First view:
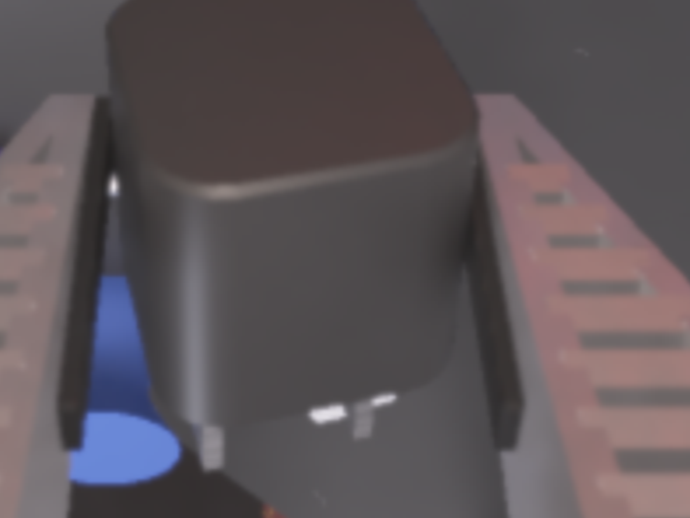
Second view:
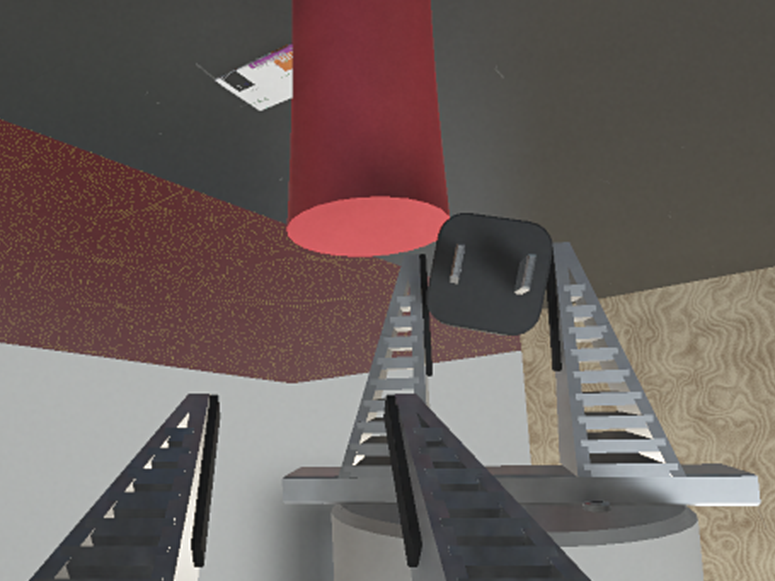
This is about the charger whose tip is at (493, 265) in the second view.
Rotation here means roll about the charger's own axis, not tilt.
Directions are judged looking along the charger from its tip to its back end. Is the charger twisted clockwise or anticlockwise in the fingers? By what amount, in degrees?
Clockwise, 14°

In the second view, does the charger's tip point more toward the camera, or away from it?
Toward
